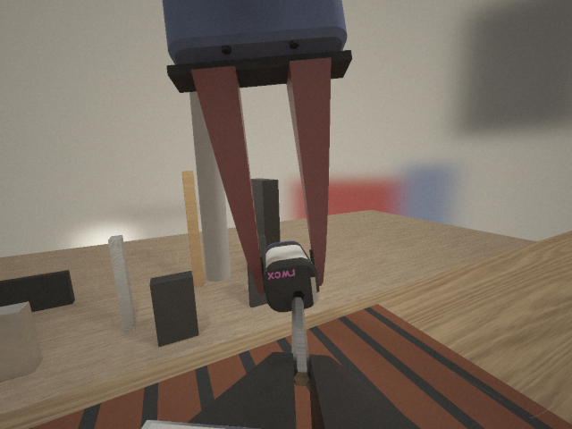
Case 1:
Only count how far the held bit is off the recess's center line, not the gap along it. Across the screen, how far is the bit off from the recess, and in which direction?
1.0 mm to the left

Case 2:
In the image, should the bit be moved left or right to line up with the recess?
Right

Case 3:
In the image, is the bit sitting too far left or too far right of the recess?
Left

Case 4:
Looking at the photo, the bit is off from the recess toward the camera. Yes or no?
No

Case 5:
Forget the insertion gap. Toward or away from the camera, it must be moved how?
Toward the camera

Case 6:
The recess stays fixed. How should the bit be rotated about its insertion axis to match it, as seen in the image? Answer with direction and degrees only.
counterclockwise 11 degrees

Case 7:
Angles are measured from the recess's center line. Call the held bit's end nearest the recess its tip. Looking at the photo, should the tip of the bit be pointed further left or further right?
It should be pointed further left.

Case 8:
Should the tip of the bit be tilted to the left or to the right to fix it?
The tip should be tilted to the left.
